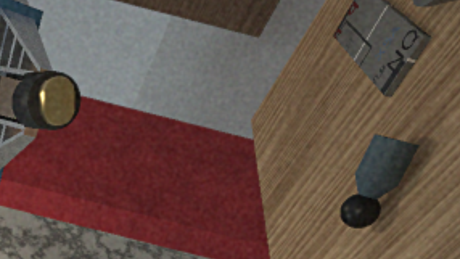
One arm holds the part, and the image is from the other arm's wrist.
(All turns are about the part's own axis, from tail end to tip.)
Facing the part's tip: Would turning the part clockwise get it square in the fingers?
yes
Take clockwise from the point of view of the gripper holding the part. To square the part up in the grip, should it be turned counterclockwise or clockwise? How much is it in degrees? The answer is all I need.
counterclockwise, 18°
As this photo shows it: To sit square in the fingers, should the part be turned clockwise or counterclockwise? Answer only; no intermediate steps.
clockwise
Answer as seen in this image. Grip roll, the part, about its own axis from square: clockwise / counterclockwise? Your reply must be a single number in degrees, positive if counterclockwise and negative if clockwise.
18
